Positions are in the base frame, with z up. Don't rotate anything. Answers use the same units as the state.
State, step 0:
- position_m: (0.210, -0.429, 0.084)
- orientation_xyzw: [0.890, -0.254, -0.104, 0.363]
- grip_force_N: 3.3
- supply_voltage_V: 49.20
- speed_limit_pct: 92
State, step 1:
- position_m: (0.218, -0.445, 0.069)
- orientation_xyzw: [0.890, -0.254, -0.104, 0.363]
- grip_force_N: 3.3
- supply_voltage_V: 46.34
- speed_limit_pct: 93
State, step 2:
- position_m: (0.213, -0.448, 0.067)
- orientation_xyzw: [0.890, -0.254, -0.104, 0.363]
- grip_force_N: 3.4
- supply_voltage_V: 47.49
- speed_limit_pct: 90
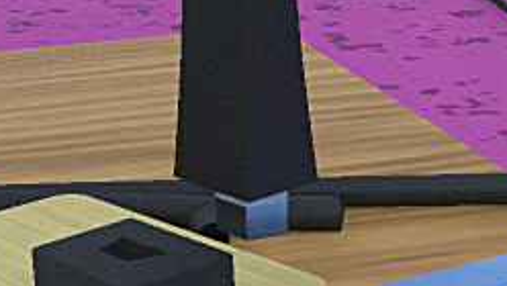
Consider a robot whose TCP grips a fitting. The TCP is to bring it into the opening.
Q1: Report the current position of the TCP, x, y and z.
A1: (0.213, -0.448, 0.067)
